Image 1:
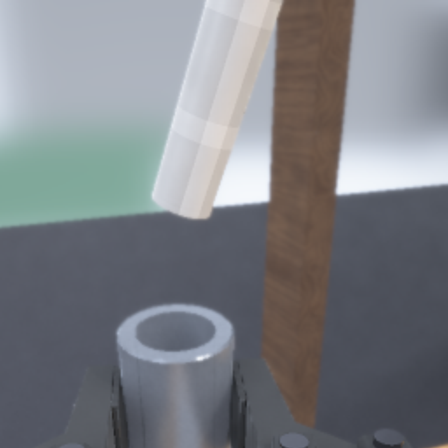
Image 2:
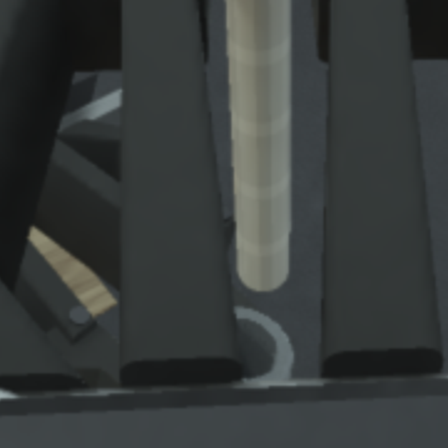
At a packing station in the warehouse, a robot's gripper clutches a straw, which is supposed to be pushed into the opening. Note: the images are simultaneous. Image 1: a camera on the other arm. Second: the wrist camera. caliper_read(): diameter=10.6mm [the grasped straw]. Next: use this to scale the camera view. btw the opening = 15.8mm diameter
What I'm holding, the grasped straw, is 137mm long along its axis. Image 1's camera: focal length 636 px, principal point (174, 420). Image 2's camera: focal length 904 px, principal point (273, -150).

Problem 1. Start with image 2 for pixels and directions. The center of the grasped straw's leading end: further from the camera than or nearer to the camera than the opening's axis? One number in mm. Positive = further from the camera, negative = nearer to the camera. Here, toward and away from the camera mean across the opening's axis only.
-2.3
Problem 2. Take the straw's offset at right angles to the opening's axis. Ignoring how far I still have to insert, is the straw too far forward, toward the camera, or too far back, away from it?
It's too far forward.
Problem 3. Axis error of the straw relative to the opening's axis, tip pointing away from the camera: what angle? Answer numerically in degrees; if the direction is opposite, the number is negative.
16.8
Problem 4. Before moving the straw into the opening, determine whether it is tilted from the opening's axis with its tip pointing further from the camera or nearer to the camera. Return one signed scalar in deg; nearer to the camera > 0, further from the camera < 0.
-16.8
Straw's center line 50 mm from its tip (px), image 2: (260, 97)
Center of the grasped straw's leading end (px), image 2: (263, 267)
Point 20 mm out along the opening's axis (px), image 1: (171, 230)
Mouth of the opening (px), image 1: (175, 330)
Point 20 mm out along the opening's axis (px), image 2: (260, 273)
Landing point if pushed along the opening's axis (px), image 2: (242, 356)
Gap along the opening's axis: 23.8 mm
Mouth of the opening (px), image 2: (242, 347)
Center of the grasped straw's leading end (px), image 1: (181, 205)
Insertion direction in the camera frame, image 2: [-0.20, 0.94, 0.29]
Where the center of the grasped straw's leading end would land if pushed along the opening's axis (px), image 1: (184, 326)
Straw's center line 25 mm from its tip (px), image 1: (230, 46)
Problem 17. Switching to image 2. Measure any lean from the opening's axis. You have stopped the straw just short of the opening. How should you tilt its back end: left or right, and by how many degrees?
Right, 8.7°
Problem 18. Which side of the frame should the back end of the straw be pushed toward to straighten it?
Right
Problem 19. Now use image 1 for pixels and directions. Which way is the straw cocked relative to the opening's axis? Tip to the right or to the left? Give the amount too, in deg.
Left, 18.8°
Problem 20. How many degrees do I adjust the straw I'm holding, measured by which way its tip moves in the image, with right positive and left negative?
18.8°
